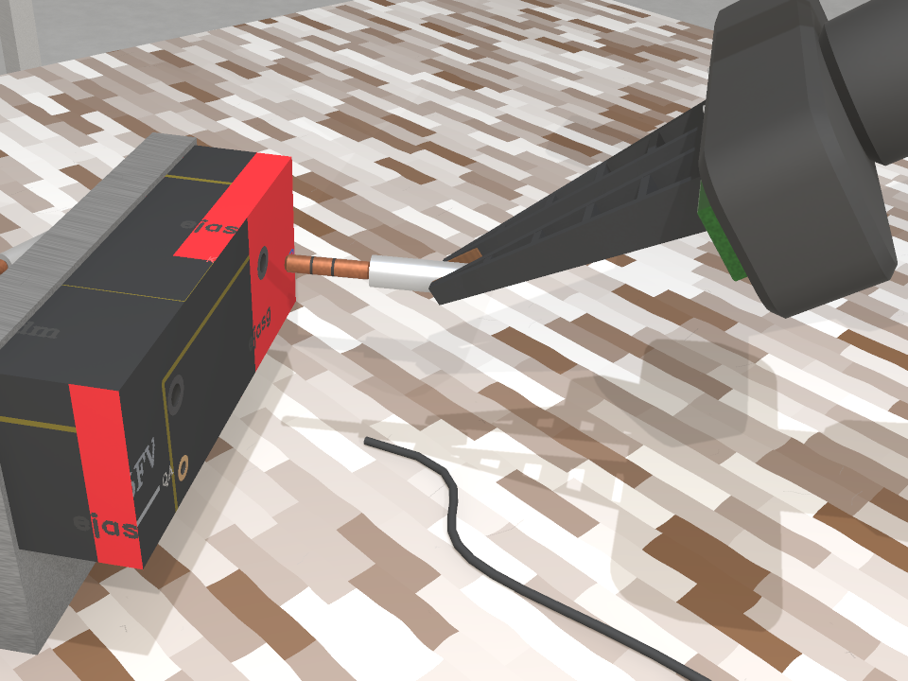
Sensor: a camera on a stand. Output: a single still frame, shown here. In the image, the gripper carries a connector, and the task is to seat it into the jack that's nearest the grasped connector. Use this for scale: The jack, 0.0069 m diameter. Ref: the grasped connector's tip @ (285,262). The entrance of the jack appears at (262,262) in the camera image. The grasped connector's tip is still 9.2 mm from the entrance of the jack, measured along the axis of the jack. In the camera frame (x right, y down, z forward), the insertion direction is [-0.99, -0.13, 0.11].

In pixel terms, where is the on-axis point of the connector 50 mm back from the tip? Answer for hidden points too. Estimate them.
(428,276)

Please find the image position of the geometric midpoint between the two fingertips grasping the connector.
(441,281)

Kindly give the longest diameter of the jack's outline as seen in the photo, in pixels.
19 px

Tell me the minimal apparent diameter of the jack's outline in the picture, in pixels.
6 px

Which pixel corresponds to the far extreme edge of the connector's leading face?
(287,263)

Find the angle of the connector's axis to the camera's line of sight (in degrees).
78°

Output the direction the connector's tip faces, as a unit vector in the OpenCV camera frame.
[-0.99, -0.10, 0.05]

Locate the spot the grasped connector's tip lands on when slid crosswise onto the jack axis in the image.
(288,266)

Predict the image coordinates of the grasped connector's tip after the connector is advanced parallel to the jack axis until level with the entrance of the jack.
(260,259)

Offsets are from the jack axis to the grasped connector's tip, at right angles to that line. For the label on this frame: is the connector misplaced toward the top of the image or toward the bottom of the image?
Top

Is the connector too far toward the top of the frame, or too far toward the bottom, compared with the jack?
Too far toward the top

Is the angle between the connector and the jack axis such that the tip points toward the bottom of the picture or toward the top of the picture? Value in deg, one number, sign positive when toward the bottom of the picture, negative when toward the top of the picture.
+2

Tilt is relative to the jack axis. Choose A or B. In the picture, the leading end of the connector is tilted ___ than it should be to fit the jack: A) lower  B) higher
A

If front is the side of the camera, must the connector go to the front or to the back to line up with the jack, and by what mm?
To the back, 3 mm.

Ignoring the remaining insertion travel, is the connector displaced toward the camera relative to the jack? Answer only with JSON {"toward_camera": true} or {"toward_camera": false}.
{"toward_camera": true}

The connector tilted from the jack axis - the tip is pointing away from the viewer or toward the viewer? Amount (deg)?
Toward, 4°

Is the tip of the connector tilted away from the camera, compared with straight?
No
